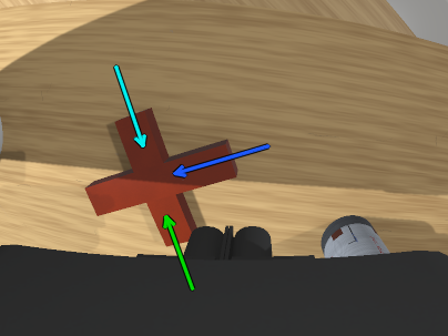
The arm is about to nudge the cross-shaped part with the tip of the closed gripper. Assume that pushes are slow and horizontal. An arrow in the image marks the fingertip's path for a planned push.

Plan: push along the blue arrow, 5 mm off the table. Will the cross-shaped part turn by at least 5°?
No
